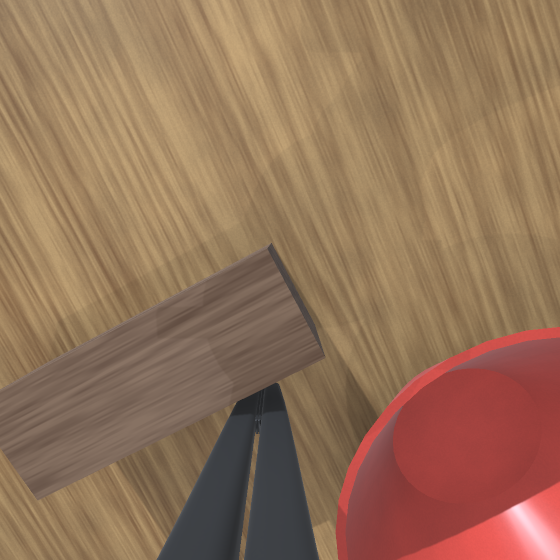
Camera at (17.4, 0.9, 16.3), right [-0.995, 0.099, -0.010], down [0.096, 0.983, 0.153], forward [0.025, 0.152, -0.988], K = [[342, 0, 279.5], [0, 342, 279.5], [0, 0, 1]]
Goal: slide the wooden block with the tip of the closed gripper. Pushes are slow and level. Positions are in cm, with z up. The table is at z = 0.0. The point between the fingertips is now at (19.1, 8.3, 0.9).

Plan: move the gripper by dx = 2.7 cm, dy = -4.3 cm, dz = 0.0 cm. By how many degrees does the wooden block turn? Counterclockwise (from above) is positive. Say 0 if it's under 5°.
32
